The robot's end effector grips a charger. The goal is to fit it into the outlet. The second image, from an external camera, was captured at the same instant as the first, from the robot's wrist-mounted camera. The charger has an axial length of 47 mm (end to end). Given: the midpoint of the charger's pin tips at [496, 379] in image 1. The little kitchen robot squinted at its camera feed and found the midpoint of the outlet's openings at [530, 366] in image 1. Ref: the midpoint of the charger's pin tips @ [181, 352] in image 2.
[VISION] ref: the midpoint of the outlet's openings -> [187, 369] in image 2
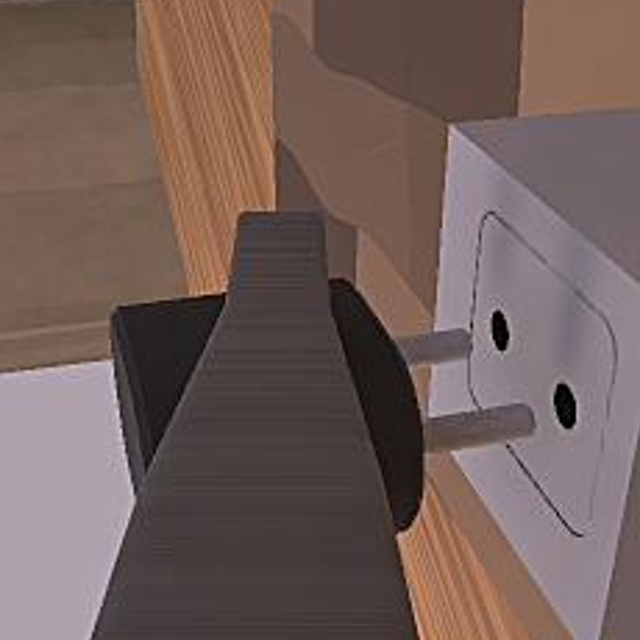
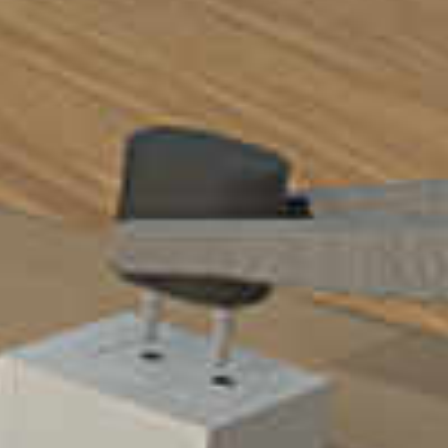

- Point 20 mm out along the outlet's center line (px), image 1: [379, 387]
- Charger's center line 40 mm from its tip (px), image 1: [184, 428]
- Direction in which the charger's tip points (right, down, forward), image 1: [0.97, -0.14, 0.21]
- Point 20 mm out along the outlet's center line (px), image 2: [199, 282]
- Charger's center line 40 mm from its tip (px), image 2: [204, 177]
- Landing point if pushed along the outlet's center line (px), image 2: [178, 369]
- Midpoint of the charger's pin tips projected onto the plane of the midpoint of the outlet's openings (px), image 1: [525, 375]

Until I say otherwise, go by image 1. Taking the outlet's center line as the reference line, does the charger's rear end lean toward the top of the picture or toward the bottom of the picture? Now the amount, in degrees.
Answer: Down, 1 deg
